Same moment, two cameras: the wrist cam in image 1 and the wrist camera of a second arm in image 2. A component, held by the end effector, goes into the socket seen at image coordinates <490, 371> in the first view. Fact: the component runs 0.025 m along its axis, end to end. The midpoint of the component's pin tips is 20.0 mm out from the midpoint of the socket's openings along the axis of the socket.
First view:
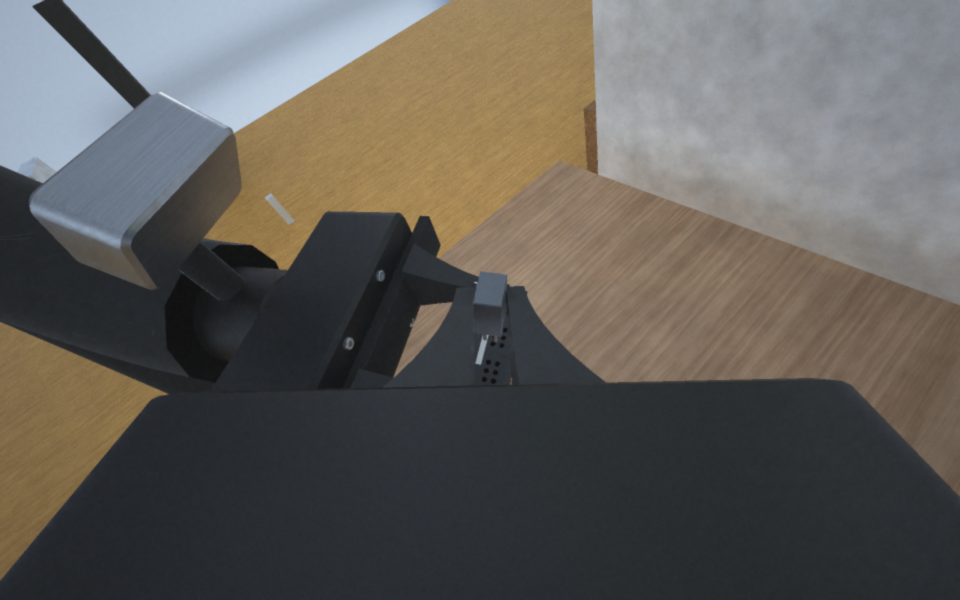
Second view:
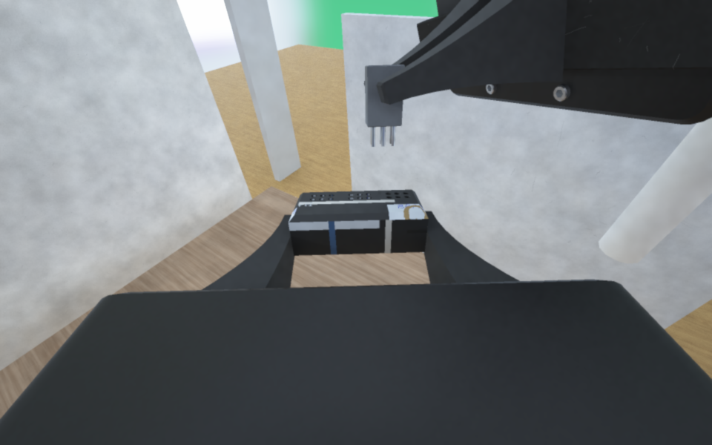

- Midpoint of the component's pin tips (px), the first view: (492,330)
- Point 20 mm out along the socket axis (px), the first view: (490,347)
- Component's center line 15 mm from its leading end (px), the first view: (491,306)
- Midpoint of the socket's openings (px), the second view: (397,195)
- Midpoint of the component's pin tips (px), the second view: (382,144)
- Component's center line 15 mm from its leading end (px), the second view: (383,99)
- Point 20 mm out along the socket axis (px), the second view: (400,143)
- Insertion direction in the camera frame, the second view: [0.02, 0.87, 0.49]
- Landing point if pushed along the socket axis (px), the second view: (381,196)
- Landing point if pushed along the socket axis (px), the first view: (492,355)
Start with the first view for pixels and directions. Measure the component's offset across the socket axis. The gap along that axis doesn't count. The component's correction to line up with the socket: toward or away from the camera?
Toward
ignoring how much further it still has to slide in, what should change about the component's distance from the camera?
make it closer
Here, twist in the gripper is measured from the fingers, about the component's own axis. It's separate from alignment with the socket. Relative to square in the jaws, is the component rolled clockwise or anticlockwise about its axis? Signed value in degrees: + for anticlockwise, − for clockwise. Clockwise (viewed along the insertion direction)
-11.0
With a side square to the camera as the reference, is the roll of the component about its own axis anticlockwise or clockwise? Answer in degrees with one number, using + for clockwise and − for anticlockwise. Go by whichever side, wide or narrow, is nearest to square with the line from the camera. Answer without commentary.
11.5
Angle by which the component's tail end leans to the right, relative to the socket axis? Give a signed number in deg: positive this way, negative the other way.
-0.6
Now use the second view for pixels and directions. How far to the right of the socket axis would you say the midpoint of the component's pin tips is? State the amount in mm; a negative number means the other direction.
-6.4
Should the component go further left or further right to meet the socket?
right
